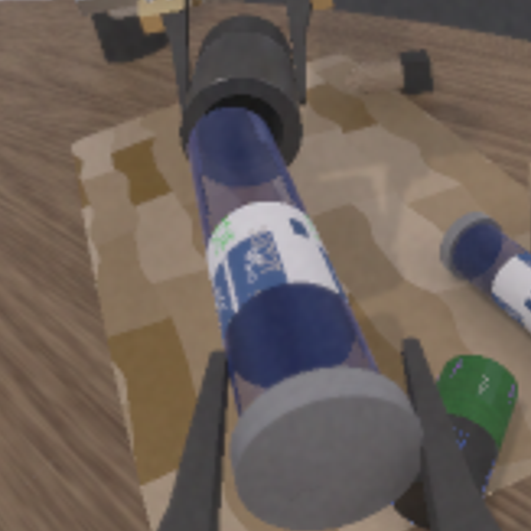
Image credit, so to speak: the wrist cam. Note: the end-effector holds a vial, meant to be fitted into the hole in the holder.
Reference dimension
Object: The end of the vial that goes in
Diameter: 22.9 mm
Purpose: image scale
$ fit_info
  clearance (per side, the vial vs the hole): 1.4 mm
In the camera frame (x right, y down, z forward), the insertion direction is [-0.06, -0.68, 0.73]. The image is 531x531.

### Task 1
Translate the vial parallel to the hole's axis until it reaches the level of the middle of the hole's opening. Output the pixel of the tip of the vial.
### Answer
(232, 116)
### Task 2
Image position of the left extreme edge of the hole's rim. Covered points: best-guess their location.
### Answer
(198, 131)
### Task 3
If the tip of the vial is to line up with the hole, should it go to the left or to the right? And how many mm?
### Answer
3.0 mm right
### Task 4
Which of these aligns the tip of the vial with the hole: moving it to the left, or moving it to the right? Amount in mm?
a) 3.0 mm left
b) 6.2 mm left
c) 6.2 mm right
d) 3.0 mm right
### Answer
d
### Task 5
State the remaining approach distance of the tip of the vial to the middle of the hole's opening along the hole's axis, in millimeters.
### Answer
Unclear from this far: probably 2 to 25 mm. A closer look would help.
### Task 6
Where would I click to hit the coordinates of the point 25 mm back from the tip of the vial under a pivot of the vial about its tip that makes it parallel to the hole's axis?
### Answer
(226, 185)
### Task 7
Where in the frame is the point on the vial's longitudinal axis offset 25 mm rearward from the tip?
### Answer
(241, 182)
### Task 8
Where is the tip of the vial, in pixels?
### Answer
(229, 145)
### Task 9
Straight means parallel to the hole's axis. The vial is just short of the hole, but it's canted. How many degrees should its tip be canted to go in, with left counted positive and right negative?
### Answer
-8°
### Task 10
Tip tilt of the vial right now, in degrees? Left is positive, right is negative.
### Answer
+8°
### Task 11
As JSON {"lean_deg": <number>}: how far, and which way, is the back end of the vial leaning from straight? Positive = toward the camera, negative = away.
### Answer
{"lean_deg": 2}
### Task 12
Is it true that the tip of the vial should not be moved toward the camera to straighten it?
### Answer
No
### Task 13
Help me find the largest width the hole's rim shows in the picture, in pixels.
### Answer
85
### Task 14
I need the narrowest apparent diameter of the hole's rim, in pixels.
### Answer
77
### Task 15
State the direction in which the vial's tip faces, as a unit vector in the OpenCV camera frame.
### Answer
[-0.21, -0.66, 0.72]
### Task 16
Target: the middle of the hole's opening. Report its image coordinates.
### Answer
(241, 133)
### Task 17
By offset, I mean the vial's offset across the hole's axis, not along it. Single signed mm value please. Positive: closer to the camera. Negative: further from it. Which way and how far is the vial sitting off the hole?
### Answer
5.4
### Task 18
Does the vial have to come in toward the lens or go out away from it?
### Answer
out
